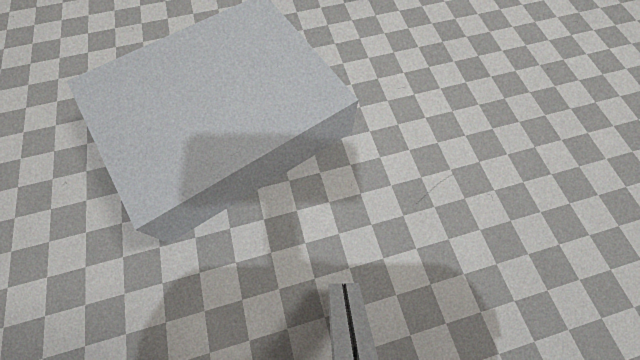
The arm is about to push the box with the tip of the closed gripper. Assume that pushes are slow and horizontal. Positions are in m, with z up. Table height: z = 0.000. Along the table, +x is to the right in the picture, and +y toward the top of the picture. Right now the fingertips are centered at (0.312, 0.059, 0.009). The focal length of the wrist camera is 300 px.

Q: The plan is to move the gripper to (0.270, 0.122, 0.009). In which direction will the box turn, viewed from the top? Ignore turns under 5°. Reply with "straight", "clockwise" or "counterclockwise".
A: straight

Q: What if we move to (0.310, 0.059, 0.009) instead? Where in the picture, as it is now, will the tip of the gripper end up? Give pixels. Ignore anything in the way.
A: (338, 295)

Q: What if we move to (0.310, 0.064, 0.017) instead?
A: (341, 280)

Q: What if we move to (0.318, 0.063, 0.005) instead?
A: (356, 286)
